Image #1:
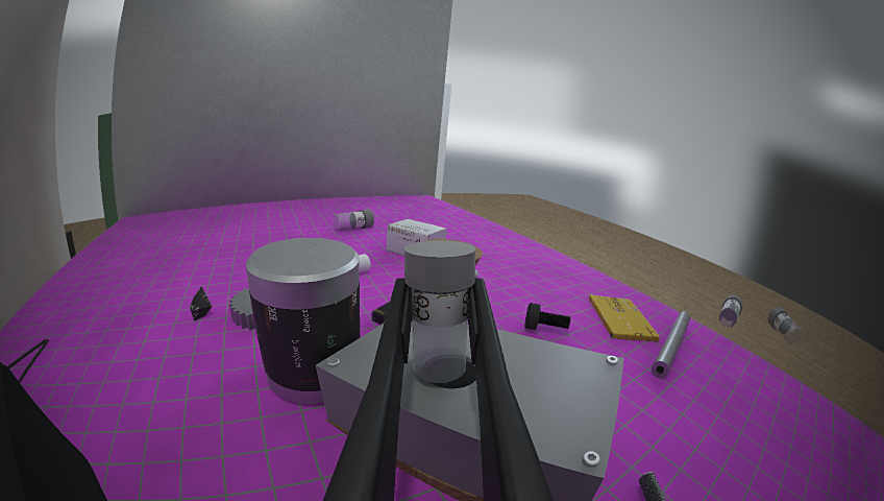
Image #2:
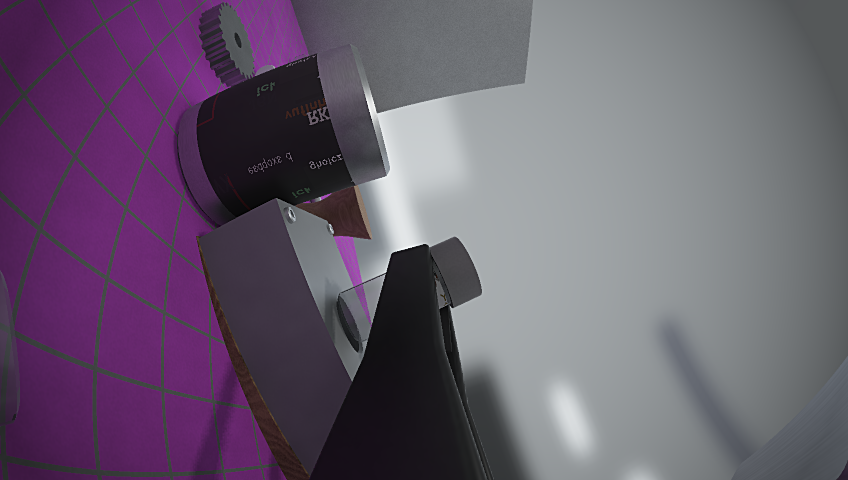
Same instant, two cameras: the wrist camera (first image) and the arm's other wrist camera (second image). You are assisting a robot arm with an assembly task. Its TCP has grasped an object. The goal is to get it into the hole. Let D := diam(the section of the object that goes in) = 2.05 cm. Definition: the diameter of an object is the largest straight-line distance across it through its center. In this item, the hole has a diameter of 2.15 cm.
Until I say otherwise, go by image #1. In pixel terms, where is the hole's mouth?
(451, 370)
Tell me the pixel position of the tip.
(439, 369)
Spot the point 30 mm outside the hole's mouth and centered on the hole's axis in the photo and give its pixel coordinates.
(453, 303)
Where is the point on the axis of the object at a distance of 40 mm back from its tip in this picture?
(439, 272)
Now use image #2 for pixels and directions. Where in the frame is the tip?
(348, 318)
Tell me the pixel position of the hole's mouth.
(350, 325)
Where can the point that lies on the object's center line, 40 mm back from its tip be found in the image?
(445, 275)
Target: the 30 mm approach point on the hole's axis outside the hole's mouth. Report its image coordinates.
(421, 296)
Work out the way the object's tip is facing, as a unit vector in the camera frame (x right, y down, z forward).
[-0.91, 0.40, -0.08]
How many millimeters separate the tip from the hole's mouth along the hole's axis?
2 mm
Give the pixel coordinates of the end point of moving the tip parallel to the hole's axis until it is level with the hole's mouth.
(344, 319)
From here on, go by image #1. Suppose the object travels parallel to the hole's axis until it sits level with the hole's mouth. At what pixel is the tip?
(439, 372)
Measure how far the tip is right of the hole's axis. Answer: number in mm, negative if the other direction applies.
-5
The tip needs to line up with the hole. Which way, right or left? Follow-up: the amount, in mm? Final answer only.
right, 5 mm
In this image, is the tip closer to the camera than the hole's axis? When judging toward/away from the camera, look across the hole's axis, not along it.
yes
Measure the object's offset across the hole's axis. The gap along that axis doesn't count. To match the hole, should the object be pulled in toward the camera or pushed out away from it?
Pushed out
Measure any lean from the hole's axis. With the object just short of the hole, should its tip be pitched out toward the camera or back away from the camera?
Back away from the camera
